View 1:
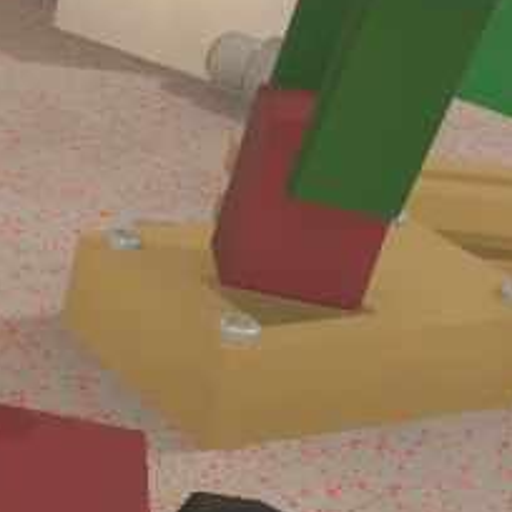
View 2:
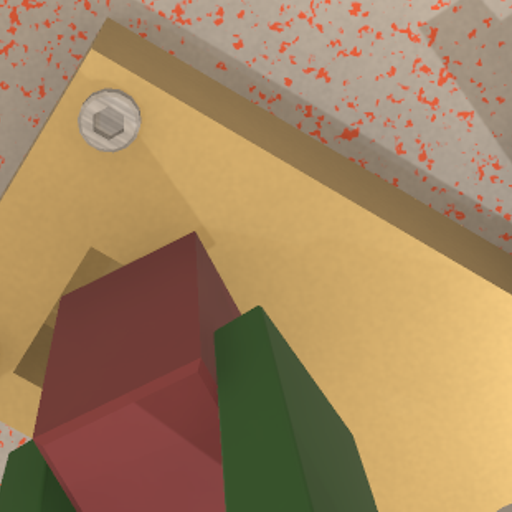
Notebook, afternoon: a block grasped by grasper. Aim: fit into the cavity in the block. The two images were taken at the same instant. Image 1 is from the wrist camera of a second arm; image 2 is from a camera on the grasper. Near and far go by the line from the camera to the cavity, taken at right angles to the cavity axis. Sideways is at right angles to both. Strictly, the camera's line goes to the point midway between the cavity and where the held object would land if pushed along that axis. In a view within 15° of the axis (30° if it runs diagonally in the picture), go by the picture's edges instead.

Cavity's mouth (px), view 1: (285, 294)
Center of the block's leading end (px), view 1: (280, 278)
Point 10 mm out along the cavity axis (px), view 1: (300, 241)
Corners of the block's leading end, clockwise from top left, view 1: (213, 248), (336, 273), (352, 311), (222, 284)
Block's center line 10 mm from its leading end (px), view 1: (298, 225)
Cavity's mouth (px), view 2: (142, 361)
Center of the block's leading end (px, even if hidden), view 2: (175, 345)
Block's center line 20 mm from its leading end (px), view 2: (176, 440)
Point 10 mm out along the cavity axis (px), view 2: (136, 404)
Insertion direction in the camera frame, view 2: [0.02, -0.22, 0.98]
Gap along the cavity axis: 1 mm
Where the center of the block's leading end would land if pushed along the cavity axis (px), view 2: (175, 342)
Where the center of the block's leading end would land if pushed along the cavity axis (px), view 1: (279, 283)
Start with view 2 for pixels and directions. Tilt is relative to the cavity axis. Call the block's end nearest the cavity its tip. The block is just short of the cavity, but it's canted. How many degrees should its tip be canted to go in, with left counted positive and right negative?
-3°
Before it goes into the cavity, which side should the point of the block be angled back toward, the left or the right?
It should be angled back toward the right.
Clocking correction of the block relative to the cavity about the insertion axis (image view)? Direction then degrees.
CCW 32 deg
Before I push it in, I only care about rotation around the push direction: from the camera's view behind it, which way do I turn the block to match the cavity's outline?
Counterclockwise
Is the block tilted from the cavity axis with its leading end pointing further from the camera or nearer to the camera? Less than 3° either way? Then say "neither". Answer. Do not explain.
neither
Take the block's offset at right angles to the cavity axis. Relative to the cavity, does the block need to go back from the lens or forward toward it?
Back from the lens, 3 mm.
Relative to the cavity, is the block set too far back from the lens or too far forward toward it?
Too far forward toward the lens, 3 mm.
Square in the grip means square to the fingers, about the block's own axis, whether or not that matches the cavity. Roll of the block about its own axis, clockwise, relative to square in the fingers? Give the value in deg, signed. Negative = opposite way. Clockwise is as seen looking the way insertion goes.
+6
